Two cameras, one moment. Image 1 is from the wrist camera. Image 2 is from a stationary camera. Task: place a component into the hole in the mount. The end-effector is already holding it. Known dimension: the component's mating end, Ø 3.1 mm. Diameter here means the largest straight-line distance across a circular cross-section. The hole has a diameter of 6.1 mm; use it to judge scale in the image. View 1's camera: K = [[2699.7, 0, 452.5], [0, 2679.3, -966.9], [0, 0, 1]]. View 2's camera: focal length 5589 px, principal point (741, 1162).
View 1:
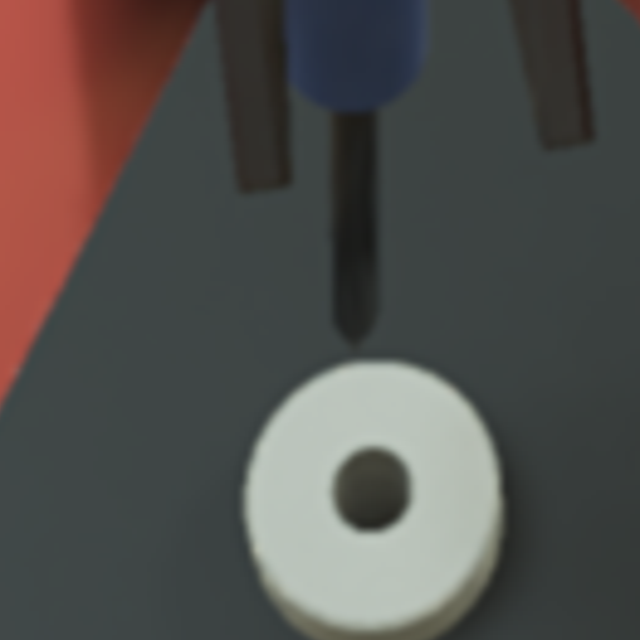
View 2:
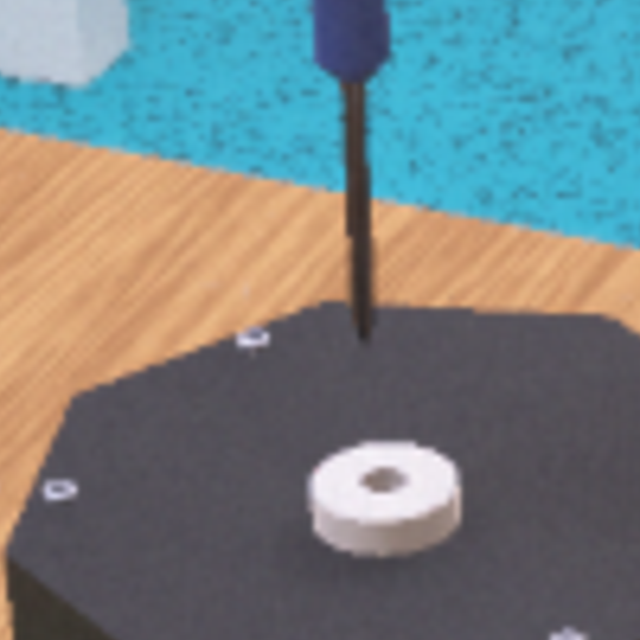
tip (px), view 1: (355, 350)
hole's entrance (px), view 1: (372, 489)
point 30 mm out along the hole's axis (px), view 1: (343, 310)
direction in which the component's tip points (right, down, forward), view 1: [-0.02, 0.80, 0.60]
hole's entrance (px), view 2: (384, 480)
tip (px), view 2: (364, 348)
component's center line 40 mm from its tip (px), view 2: (351, 33)
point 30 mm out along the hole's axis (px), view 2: (370, 262)
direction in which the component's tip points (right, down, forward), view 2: [0.00, 0.85, 0.53]
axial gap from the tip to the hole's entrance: 0.017 m
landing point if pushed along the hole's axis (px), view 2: (372, 470)
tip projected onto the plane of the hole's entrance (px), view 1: (370, 449)
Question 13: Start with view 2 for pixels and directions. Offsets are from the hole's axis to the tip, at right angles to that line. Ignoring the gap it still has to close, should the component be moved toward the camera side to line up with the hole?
Yes
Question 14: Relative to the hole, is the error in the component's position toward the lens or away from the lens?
Away from the lens
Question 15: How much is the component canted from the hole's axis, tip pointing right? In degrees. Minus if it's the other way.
-1
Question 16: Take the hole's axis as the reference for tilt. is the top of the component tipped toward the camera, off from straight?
no
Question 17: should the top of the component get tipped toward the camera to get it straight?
yes
